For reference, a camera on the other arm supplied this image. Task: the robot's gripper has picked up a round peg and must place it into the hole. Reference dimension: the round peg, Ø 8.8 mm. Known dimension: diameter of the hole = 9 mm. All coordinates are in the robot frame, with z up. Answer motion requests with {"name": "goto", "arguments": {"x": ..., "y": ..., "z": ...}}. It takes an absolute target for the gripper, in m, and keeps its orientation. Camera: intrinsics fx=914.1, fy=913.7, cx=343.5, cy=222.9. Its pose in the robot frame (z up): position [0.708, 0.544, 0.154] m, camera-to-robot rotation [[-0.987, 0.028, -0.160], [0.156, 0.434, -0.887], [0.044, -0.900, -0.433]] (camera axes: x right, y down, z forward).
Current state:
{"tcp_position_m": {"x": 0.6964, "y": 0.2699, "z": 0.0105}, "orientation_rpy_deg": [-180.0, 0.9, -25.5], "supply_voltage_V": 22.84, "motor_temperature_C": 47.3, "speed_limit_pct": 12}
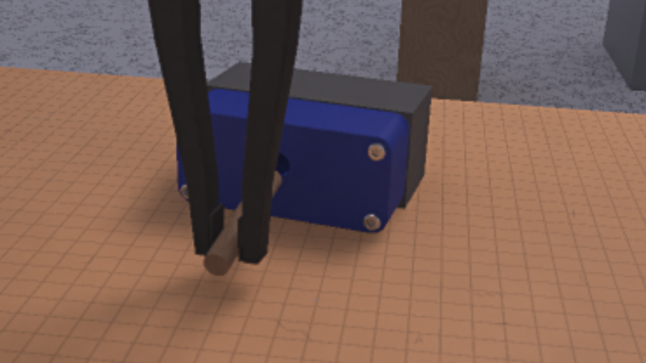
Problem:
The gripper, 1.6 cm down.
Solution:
{"name": "goto", "arguments": {"x": 0.6964, "y": 0.2699, "z": -0.0055}}

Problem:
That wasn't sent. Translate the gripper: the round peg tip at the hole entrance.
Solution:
{"name": "goto", "arguments": {"x": 0.6927, "y": 0.2590, "z": 0.0116}}
